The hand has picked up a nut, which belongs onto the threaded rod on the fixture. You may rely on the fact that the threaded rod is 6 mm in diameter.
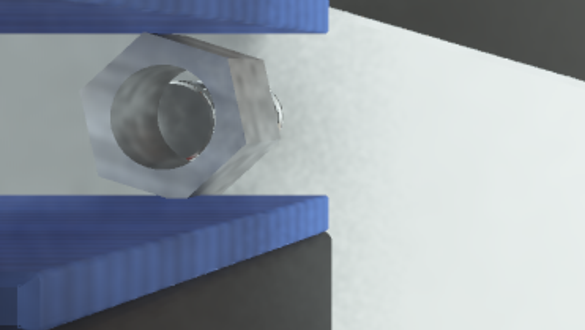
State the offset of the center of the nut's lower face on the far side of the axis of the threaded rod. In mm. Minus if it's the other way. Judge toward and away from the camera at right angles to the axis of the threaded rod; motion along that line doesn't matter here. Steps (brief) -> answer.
Leading end at [206, 114], threaded rod at [171, 122]
Gap along the axis ≈ 1.3 mm
Pushed straight on, it lands at [215, 114]
Its miss has a component of 44.4 px to the near side
Scale that way ≈ 14.3 px/mm
Offset = 44.4 / 14.3 = 3.1 mm
So: -3.1
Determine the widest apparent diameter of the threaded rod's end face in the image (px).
83
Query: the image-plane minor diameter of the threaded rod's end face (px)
81
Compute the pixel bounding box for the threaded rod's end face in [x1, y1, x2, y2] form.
[131, 81, 212, 163]
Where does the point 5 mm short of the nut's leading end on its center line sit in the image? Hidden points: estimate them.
[163, 117]
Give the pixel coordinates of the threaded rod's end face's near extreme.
[213, 120]
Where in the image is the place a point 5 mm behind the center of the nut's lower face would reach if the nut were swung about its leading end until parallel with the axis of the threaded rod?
[163, 117]
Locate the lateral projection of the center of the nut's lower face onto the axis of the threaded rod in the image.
[161, 123]
